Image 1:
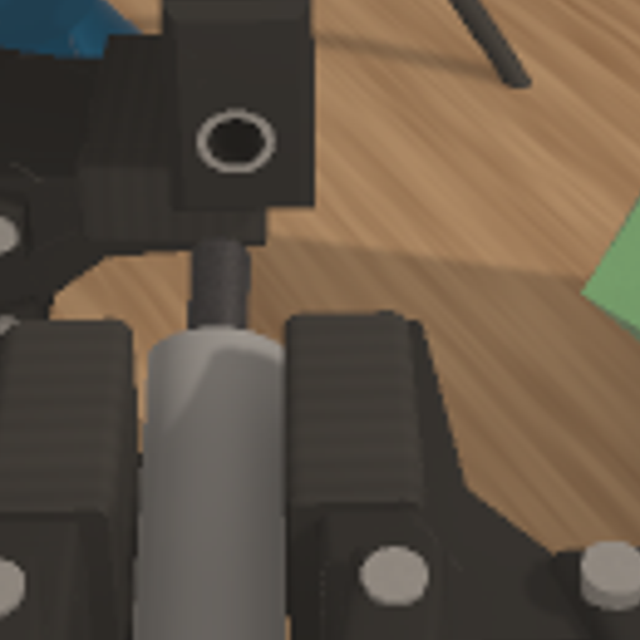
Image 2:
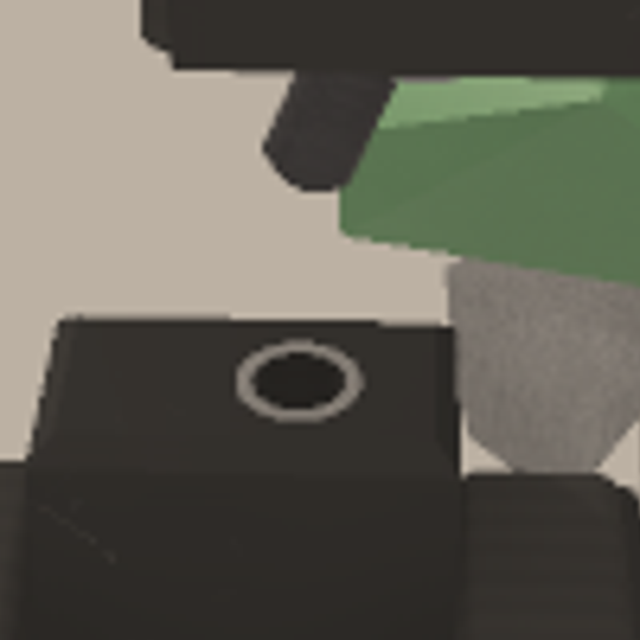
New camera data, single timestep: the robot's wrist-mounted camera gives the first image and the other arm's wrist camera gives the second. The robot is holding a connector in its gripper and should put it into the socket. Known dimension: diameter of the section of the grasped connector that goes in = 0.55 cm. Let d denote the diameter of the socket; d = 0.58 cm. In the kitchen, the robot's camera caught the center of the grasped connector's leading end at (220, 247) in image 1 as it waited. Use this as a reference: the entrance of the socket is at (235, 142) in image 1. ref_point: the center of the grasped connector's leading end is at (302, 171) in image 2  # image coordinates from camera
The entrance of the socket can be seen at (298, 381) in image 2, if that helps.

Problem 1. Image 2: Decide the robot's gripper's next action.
Swing the connector's tail end 21° to the left, pivoting on its tip. Move the connector 0.12 cm away from the viewer. Then push it straight in.
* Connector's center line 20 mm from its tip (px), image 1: (214, 459)
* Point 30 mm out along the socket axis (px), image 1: (230, 356)
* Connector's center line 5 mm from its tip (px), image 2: (334, 102)
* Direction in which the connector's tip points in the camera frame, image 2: [-0.38, 0.83, 0.41]
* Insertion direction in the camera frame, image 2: [-0.02, 0.91, 0.42]
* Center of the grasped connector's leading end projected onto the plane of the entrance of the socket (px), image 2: (300, 393)
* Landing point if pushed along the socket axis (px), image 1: (224, 143)
